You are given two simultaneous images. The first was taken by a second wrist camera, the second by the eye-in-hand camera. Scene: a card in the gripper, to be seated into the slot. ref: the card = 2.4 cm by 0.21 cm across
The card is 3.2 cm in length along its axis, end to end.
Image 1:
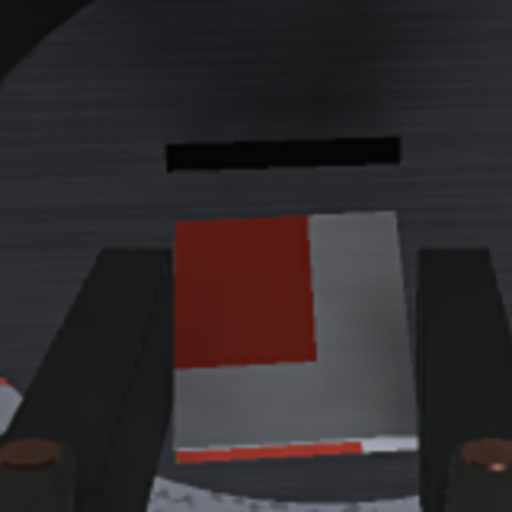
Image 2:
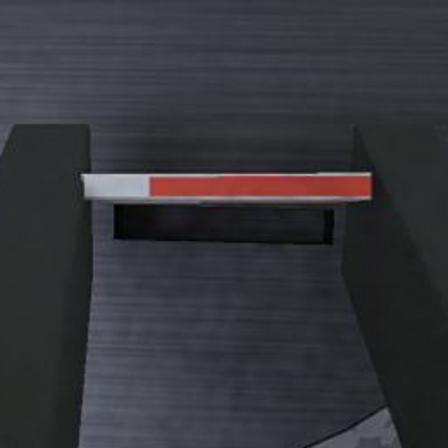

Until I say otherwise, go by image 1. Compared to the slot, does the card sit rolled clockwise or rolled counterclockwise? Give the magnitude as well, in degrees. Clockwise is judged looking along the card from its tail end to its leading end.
counterclockwise, 1 deg
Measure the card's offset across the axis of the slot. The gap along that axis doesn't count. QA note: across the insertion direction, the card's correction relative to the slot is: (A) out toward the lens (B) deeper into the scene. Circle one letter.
A
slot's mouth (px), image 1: (283, 154)
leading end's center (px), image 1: (285, 222)
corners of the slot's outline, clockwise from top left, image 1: (164, 143), (401, 136), (400, 164), (166, 172)
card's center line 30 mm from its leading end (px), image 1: (296, 434)
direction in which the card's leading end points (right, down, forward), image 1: [-0.07, -0.67, 0.74]
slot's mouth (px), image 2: (222, 224)
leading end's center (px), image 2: (224, 194)
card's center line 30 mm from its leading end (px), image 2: (225, 187)
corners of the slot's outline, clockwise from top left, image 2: (114, 204), (334, 209), (333, 245), (113, 239)
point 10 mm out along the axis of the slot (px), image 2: (223, 225)
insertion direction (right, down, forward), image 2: [0.07, -0.03, 1.00]
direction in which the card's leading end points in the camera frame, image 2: [0.07, -0.03, 1.00]
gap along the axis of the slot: 7 mm
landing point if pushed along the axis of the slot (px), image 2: (224, 195)
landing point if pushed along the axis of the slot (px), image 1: (283, 177)
